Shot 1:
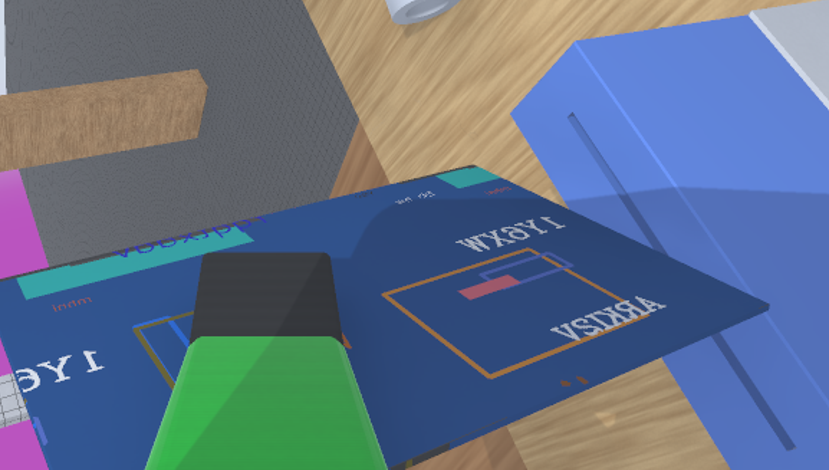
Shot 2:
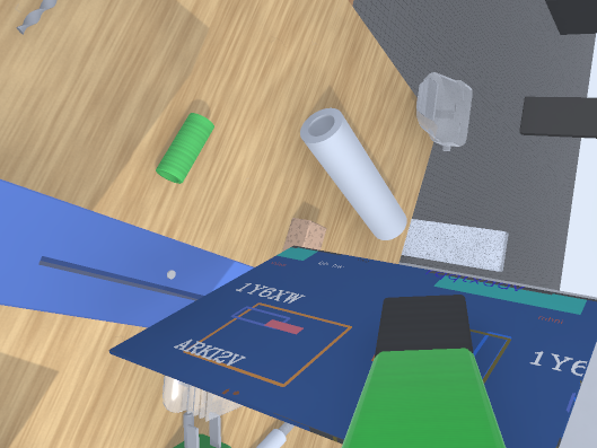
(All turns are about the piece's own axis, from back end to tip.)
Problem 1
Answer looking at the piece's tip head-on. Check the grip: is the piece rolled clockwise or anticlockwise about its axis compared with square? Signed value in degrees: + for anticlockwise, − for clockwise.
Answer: -1
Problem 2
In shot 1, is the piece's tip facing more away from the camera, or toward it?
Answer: away
